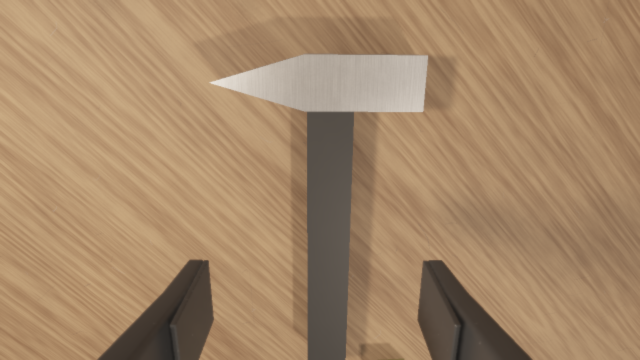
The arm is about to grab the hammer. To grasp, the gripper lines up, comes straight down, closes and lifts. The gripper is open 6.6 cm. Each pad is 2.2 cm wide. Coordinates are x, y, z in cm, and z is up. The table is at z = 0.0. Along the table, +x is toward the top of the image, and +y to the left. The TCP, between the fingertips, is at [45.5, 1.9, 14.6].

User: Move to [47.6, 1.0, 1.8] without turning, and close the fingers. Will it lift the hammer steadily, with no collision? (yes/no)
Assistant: yes

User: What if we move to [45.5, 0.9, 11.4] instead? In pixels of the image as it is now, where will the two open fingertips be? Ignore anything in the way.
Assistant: [255, 244] and [424, 244]

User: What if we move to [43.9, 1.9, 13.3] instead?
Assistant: [223, 309] and [407, 309]
